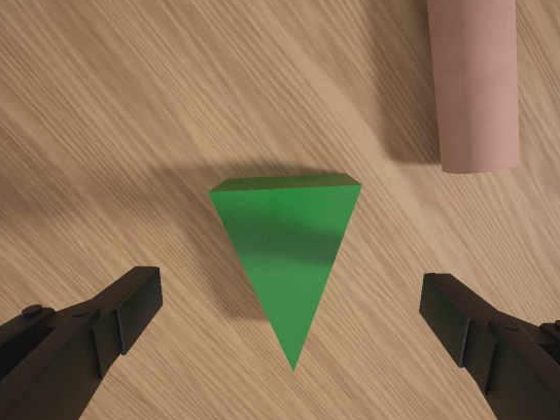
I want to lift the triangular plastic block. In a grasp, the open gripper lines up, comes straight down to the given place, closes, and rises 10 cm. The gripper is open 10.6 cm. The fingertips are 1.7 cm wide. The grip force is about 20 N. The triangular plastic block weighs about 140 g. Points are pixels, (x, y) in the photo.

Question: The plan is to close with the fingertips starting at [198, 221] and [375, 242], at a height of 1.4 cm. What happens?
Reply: It's held firmly, and lifts cleanly.
